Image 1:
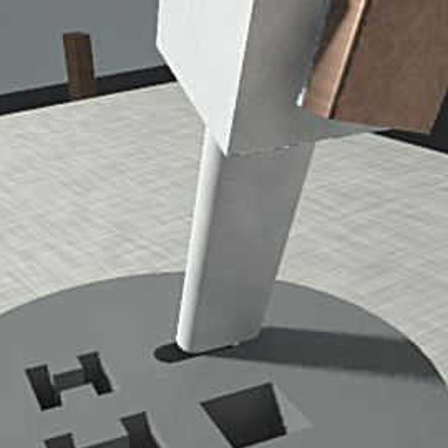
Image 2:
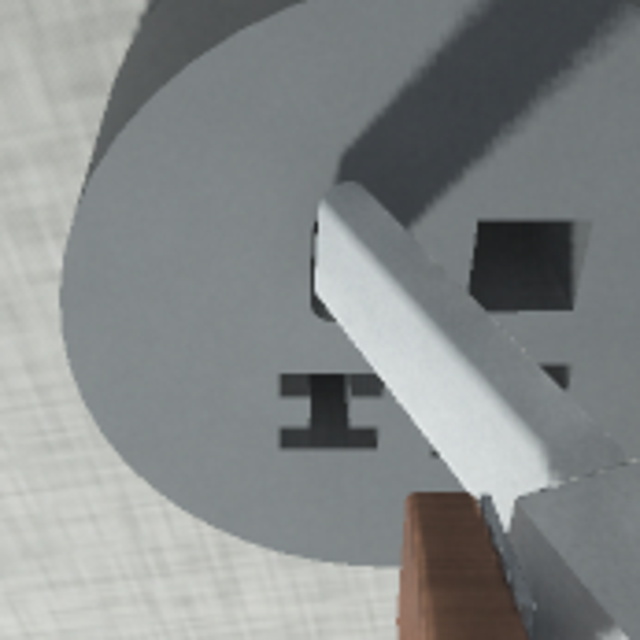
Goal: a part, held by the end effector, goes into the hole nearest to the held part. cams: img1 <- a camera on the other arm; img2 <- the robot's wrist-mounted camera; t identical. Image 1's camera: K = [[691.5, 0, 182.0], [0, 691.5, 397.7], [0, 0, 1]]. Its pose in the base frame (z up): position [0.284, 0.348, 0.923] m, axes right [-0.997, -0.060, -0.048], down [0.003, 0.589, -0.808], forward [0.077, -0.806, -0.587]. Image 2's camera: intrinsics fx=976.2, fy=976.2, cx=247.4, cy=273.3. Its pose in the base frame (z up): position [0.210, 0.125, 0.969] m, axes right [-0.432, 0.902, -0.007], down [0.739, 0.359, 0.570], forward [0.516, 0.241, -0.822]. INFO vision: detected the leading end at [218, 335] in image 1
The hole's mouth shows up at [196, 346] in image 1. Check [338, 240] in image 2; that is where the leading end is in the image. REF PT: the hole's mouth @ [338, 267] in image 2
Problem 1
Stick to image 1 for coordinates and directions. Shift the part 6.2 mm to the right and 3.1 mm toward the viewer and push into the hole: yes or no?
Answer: No. That move goes the wrong way. Tilt the part's back end 8.3° to the left and 20.3° away from the viewer, pivoting on its leading end. Shift the part 6.2 mm to the left and 3.1 mm toward the viewer. Then guide it straight in.
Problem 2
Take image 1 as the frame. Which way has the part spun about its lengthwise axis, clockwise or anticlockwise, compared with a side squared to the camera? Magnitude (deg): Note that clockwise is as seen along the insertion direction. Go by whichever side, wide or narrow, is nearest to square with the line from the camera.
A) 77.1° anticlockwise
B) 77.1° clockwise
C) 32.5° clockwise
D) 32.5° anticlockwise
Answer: D
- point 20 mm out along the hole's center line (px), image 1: [194, 281]
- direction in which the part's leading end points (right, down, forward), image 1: [-0.09, 0.55, 0.83]
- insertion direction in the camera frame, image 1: [0.05, 0.81, 0.59]
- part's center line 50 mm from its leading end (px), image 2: [494, 420]
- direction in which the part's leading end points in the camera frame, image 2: [-0.37, -0.53, 0.76]
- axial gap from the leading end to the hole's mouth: 1.6 mm
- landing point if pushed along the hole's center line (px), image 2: [337, 235]
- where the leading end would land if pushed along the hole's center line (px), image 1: [218, 339]
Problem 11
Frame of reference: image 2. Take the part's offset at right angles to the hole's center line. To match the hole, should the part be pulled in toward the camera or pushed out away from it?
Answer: Pushed out
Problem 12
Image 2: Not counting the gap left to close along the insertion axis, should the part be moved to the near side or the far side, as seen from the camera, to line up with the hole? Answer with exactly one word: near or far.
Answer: far
